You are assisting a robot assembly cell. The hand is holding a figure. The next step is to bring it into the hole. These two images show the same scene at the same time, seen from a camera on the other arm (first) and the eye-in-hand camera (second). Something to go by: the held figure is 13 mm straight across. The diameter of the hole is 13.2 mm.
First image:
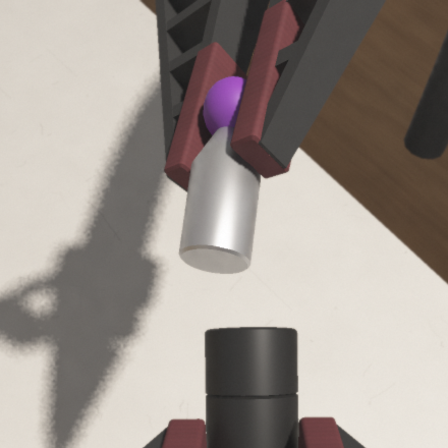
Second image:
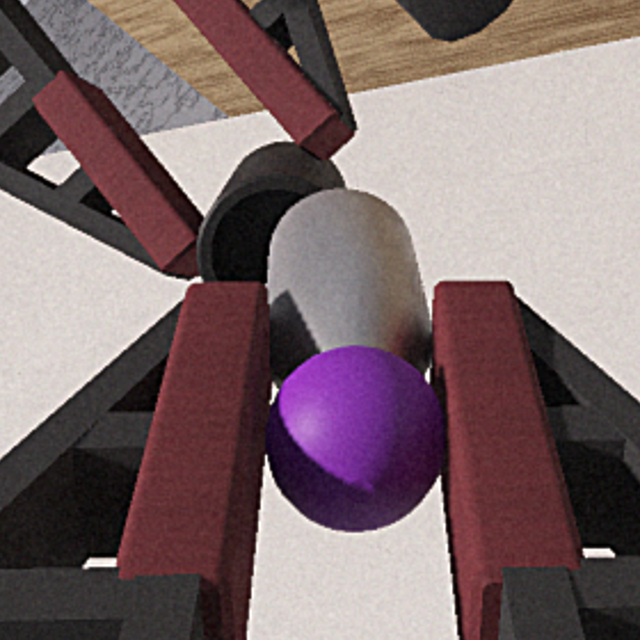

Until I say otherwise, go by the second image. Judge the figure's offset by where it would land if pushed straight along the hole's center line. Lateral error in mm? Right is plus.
6.4 mm

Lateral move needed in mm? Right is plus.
-6.4 mm

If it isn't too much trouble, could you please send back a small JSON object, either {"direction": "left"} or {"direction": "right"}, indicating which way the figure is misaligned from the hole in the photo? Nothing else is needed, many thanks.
{"direction": "right"}

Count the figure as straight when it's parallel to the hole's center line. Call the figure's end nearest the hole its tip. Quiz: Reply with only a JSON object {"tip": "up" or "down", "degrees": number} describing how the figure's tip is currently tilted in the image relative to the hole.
{"tip": "up", "degrees": 12}

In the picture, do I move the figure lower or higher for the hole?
Move it lower in the picture.

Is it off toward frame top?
Yes

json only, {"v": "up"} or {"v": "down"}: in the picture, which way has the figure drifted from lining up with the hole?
{"v": "up"}
